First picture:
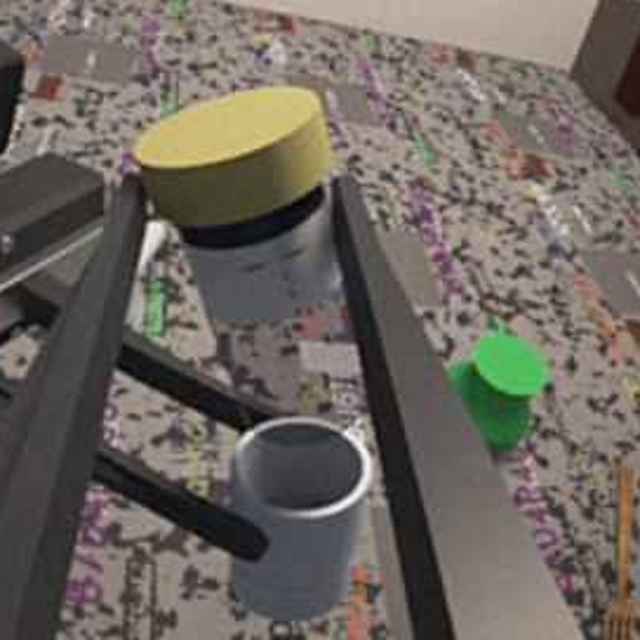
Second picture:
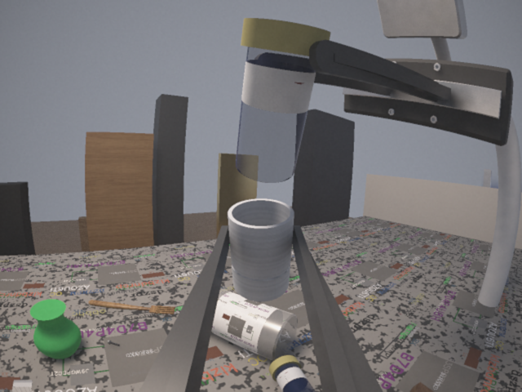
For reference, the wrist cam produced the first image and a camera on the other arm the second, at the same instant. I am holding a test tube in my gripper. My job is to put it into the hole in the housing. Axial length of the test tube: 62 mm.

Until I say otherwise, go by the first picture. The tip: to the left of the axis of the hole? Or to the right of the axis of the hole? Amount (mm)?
Right, 0.5 mm
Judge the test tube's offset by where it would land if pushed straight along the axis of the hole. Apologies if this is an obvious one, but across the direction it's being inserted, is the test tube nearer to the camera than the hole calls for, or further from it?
nearer
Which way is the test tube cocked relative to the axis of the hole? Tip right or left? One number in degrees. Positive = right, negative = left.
16
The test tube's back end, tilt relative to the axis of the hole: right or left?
Left
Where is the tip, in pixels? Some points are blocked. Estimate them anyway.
[308, 402]
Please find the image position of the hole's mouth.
[300, 464]
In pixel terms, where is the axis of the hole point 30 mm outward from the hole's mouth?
[309, 363]
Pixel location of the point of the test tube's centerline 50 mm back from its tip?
[244, 189]
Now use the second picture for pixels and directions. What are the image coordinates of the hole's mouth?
[261, 211]
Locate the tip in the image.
[264, 168]
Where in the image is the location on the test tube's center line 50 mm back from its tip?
[282, 55]
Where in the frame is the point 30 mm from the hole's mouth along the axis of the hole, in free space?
[261, 149]
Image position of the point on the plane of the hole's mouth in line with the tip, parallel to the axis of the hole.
[264, 210]
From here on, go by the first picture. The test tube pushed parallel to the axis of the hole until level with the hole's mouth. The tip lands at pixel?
[302, 471]
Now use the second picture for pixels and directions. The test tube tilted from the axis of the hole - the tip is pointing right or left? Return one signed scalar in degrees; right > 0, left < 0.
-7
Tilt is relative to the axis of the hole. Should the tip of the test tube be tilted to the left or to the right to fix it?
The tip should be tilted to the right.
